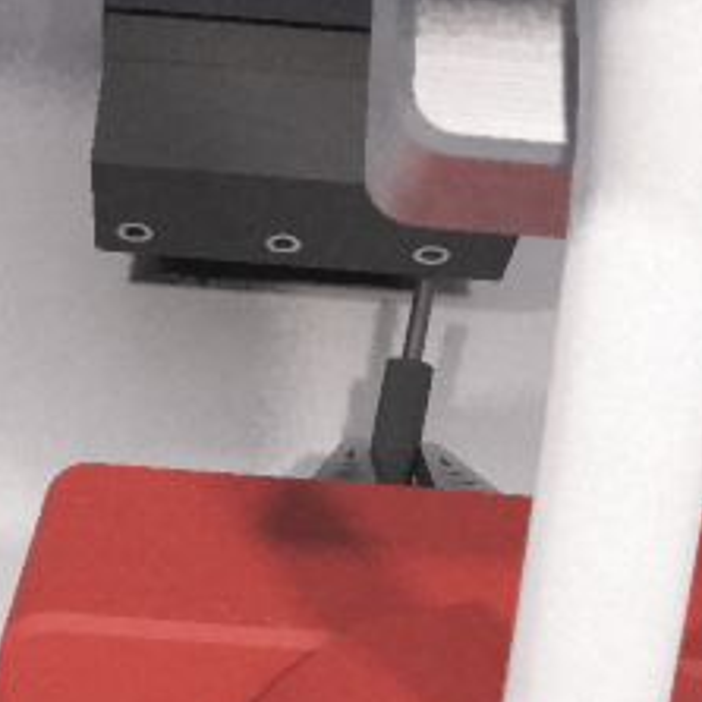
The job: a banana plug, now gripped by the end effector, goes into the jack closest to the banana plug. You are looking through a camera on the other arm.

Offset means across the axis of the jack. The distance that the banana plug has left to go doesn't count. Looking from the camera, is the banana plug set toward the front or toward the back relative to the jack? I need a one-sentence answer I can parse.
It is set toward the back.

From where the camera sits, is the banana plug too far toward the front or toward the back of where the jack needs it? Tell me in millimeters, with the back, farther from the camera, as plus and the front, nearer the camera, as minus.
+3.0 mm

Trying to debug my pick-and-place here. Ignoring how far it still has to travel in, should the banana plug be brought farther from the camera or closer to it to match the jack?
Closer

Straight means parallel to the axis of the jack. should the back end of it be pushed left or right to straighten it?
right

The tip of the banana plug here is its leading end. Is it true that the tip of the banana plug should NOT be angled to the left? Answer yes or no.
no

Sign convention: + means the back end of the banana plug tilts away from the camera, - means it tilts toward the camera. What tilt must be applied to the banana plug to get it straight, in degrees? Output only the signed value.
-6

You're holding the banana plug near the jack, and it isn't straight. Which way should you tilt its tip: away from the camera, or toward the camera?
away

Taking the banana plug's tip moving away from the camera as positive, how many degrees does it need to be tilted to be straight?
6°

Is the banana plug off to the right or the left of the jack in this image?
The left
